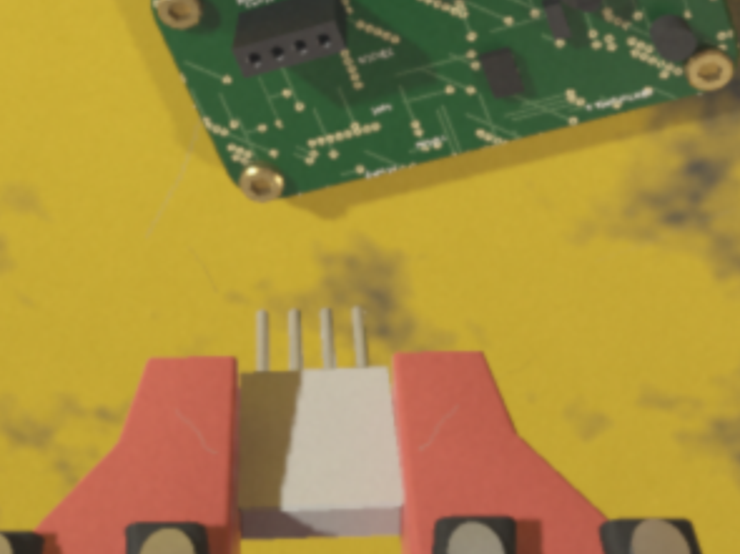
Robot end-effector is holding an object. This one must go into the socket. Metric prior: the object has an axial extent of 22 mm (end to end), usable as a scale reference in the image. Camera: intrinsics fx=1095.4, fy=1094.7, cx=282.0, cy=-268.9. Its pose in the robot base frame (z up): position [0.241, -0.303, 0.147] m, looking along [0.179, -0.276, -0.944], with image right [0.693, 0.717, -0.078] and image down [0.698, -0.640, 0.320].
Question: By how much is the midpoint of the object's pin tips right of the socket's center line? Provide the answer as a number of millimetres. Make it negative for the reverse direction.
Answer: +5.7

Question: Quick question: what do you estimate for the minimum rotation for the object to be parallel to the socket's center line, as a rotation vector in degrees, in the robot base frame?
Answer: [2, -6, 0]

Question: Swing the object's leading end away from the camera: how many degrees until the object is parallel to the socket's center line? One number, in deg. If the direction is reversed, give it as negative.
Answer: +3

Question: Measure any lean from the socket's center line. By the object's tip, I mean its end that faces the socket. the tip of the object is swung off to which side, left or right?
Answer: left

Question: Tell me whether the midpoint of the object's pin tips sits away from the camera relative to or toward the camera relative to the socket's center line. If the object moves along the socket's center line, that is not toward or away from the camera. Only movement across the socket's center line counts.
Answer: away

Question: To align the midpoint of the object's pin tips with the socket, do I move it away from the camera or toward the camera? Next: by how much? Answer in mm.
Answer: toward, 6.5 mm

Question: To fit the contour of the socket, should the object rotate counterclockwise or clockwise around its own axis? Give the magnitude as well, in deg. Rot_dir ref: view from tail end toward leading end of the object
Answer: counterclockwise, 20°

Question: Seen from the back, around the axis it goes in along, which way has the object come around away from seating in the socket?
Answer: Clockwise

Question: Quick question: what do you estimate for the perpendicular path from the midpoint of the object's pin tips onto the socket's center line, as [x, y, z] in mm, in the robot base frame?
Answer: [-8.6, 1.0, 0.0]

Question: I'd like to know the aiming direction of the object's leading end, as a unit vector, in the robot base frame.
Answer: [-0.11, -0.03, -0.99]

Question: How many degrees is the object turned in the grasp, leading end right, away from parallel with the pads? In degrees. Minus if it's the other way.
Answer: -1

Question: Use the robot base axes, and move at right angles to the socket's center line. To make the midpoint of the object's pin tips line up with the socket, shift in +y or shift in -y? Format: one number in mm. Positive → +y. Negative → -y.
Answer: +1.0

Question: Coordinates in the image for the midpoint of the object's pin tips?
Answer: [310, 312]

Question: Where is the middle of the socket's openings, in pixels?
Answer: [288, 49]

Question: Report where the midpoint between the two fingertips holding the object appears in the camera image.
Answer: [316, 392]

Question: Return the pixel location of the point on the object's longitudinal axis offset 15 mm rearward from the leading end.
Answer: [317, 446]

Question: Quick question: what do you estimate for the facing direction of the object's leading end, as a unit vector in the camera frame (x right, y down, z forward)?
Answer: [-0.02, -0.38, 0.93]

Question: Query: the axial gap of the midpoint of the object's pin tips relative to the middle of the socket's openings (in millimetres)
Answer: 38.5 mm
